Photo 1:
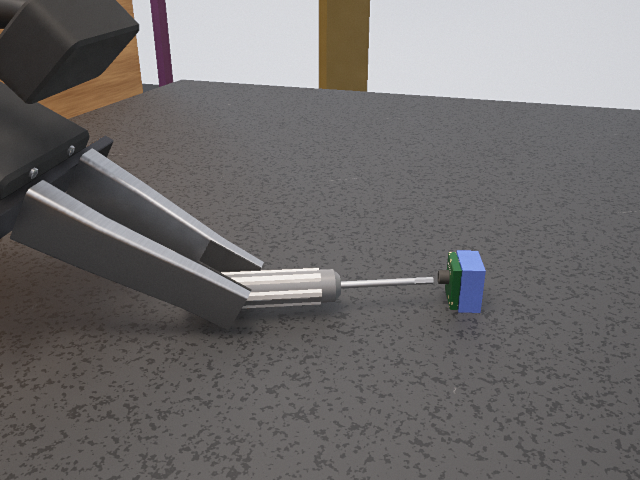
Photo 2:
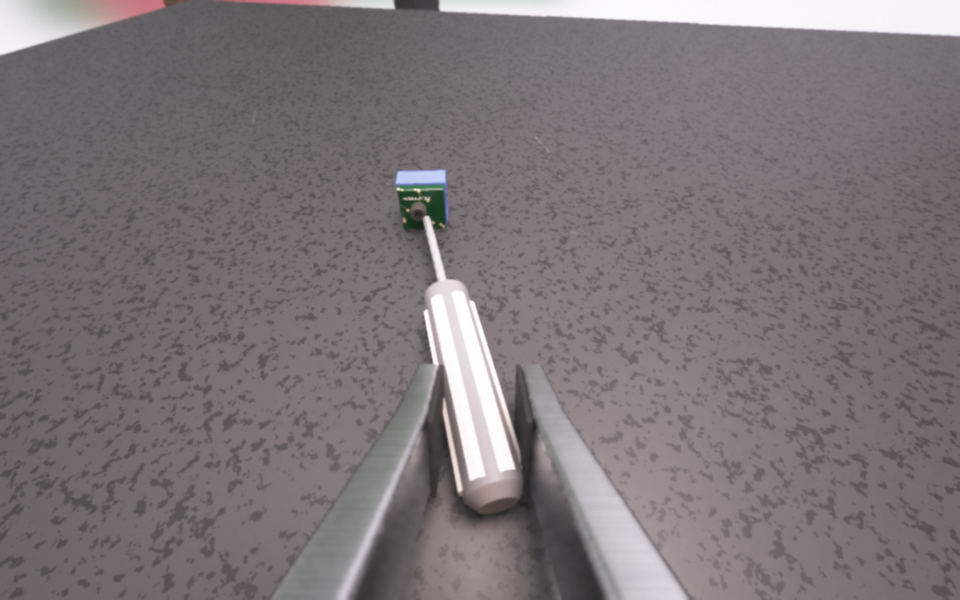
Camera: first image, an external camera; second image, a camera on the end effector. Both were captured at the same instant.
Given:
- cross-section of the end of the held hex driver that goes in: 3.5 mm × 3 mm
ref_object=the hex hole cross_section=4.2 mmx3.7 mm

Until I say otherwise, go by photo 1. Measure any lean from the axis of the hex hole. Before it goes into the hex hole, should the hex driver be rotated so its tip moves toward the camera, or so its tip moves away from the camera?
It should be rotated so its tip moves toward the camera.
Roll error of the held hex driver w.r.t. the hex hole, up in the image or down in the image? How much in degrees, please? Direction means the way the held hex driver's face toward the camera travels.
Can't tell exactly from this view: somewhere between 3 degrees up and 30 degrees down. A closer look or another angle would help.
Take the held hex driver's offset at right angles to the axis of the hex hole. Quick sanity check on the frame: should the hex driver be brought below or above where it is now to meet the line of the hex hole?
Above
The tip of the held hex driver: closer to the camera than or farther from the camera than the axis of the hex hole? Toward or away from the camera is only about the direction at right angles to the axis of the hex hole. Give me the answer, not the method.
closer
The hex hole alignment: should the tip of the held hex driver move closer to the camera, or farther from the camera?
farther
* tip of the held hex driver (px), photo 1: x=433, y=280
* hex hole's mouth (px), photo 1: x=438, y=276
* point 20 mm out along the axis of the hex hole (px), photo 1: x=398, y=275
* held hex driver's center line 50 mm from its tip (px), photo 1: x=334, y=285
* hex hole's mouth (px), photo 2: x=418, y=215
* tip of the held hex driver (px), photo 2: x=426, y=218
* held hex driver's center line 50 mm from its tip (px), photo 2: x=445, y=294
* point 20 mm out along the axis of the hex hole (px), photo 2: x=415, y=242
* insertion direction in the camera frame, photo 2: [-0.05, -0.73, 0.68]
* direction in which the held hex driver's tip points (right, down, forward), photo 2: [-0.23, -0.70, 0.67]
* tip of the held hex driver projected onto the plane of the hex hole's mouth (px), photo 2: x=426, y=214
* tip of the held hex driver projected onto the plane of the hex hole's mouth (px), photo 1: x=439, y=280
